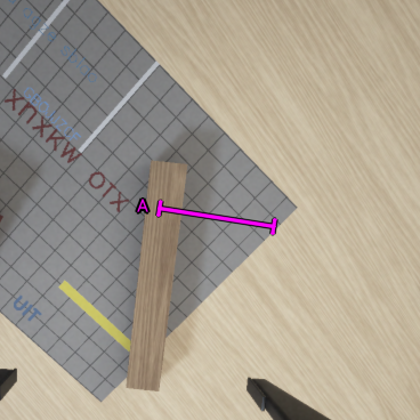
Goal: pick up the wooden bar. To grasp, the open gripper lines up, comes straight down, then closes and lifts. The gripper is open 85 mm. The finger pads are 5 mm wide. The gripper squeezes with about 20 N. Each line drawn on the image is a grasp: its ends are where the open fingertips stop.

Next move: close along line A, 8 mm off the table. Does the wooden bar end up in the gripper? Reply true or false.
false
